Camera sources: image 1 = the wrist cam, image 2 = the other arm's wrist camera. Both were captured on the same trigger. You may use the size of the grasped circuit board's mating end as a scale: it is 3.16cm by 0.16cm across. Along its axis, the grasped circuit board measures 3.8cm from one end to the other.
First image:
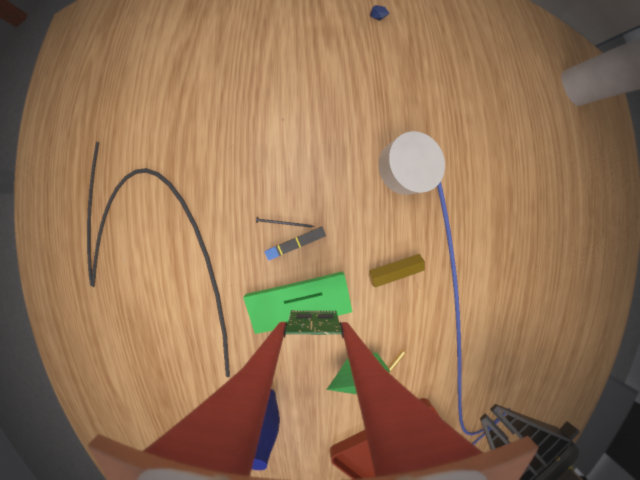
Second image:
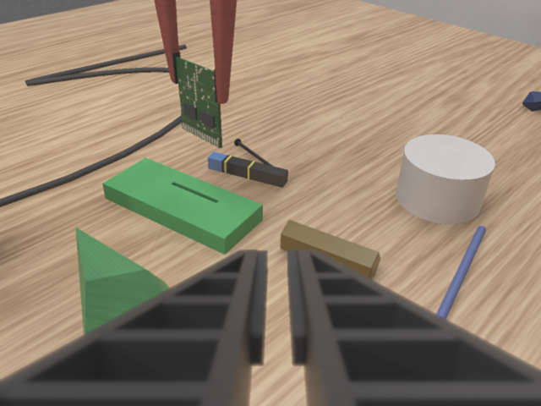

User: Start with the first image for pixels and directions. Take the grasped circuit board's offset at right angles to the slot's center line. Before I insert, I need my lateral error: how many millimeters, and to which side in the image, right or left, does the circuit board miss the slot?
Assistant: 7 mm, right
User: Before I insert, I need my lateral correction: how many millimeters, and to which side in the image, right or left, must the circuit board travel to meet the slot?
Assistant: 7 mm, left
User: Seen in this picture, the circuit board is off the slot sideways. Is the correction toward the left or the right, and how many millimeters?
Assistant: Toward the left, 7 mm
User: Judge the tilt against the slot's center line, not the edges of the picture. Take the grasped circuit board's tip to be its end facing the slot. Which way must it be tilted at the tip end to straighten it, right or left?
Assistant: left
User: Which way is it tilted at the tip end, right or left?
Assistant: right
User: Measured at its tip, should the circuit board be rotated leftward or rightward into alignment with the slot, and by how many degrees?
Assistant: Leftward, 3°
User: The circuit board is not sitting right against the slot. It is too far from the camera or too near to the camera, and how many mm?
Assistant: Too near to the camera, by 2 mm.
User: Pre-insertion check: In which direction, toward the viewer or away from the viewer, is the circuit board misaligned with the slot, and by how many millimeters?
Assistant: Toward the viewer, 2 mm
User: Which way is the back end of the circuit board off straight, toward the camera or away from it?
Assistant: Toward the camera, by 2°.
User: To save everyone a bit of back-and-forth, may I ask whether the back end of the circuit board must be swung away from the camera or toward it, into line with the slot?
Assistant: Away
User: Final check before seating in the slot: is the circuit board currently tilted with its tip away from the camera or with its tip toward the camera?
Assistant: It is tilted with its tip 2° away from the camera.
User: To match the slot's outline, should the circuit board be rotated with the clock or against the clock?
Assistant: against
